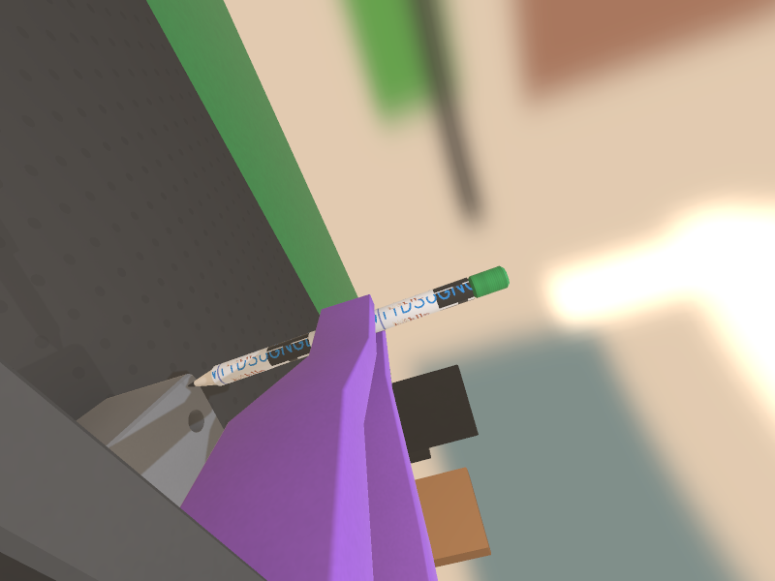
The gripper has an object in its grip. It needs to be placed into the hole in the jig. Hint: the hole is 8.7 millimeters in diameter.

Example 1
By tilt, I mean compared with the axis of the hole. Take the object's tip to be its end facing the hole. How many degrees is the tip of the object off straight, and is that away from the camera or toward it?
2°, away from the camera
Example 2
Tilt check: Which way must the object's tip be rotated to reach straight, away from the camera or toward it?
The tip must be rotated 2° toward the camera.
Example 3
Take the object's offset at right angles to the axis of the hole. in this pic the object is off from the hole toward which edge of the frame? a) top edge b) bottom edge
a
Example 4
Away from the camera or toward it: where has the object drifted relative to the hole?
Toward it
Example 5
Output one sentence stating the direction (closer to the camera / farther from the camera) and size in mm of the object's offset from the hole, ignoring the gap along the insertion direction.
The object is 2.4 mm closer to the camera.
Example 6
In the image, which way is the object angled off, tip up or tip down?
Tip down
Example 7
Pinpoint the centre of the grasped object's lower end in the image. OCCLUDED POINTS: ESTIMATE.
x=188, y=385
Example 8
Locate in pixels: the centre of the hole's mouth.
x=196, y=420
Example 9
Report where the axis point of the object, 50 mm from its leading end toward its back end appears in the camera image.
x=305, y=345
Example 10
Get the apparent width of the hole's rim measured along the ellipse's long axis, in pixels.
23 px
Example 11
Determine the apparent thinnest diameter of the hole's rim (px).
16 px
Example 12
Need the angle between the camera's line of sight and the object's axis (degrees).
50°
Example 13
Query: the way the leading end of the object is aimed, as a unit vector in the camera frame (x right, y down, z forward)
[-0.93, 0.33, 0.13]
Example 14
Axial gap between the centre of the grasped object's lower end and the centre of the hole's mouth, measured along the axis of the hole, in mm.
1.6 mm
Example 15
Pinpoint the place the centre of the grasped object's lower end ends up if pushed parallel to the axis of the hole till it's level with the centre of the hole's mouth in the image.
x=185, y=387
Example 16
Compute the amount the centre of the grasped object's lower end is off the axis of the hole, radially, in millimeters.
13.8 mm
